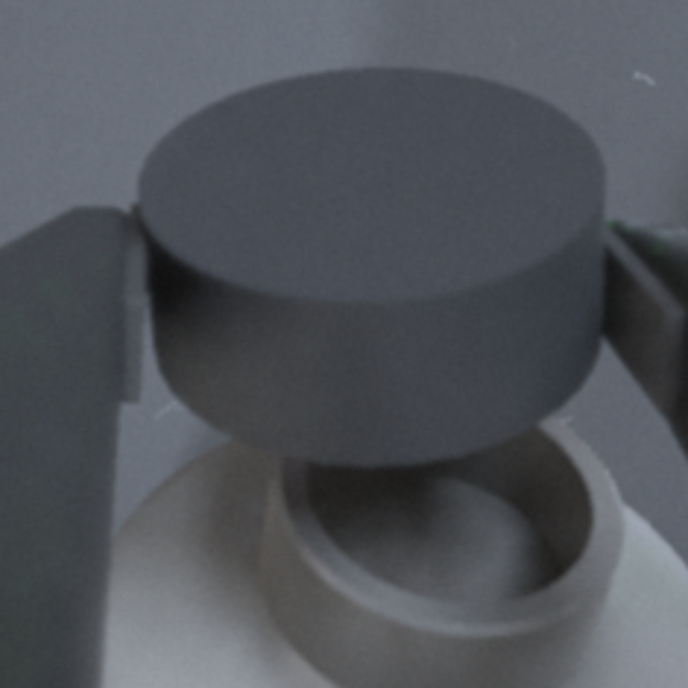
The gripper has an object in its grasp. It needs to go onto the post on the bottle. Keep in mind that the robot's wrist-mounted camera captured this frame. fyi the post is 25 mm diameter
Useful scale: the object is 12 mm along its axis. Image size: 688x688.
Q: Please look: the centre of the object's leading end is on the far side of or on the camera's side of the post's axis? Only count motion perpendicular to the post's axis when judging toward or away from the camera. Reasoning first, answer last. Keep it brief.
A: Leading end at (375, 329), post at (449, 490)
Gap along the axis ≈ 14.7 mm
Pushed straight on, it lands at (346, 485)
Its miss has a component of 17.2 px towards the camera
Scale that way ≈ 10.17 px/mm
Offset = 17.2 / 10.17 = 1.7 mm
=> camera's side
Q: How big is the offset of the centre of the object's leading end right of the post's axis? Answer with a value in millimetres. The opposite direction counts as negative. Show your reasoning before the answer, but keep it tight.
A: Leading end at (375, 329), post at (449, 490)
Gap along the axis ≈ 14.7 mm
Pushed straight on, it lands at (346, 485)
Its miss has a component of 101.4 px left
Scale that way ≈ 14.33 px/mm
Offset = 101.4 / 14.33 = 7.1 mm
=> -7.1
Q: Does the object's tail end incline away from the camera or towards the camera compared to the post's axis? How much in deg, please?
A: away, 5 degrees
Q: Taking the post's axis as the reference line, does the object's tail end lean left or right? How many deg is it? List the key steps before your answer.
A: Leading end at (375, 329)
10 mm back along its center line: (369, 199)
If it were straight, that would be at (396, 210)
The difference has a component of 29.5 px left
At about 15.84 px/mm, that's 29.5 / 15.84 = 1.9 mm
Its tail end leans asin(1.9 / 10) = 11° that way, so its leading end points right
=> left, 11 degrees
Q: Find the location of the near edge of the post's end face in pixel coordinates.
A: (426, 618)
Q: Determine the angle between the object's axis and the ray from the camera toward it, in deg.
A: 56 degrees
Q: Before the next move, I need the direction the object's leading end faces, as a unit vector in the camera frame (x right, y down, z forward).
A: [0.08, 0.88, 0.47]
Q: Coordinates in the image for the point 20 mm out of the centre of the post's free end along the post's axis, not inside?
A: (498, 274)
